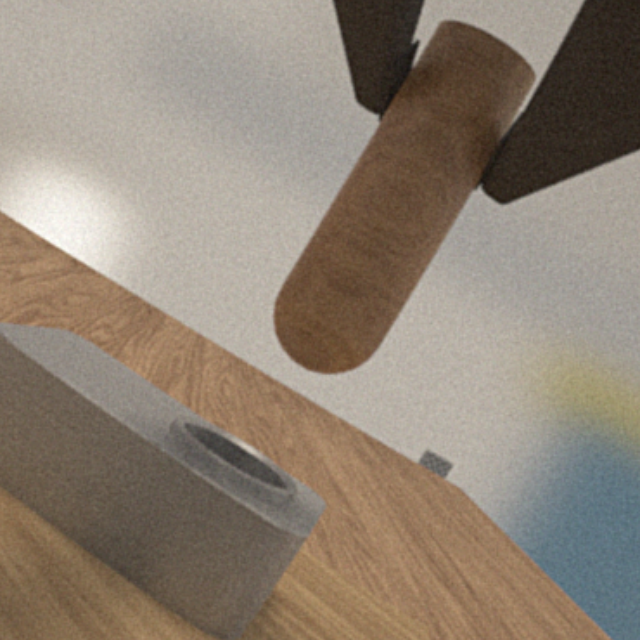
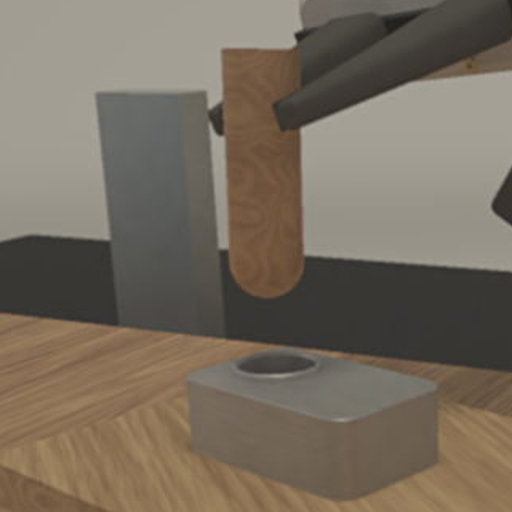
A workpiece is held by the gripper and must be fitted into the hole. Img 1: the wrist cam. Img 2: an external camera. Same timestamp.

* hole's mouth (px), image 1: (237, 452)
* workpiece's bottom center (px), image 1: (300, 365)
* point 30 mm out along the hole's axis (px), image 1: (310, 335)
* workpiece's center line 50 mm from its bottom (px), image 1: (420, 166)
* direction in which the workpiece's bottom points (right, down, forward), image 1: [-0.52, 0.85, 0.06]
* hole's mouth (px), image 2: (277, 362)
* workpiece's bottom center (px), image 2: (268, 296)
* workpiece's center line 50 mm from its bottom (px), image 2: (263, 145)
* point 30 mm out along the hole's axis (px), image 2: (271, 277)
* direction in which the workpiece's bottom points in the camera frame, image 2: [-0.01, 0.96, 0.29]
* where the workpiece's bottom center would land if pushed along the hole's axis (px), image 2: (272, 362)
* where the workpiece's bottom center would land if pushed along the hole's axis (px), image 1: (244, 455)
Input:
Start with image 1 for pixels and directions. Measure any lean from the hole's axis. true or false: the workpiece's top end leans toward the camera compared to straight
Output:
true
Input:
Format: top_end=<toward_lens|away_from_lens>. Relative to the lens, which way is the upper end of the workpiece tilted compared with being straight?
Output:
top_end=toward_lens
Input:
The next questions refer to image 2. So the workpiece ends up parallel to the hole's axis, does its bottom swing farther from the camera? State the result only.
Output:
yes
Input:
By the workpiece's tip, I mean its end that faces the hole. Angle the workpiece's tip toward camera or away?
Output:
away
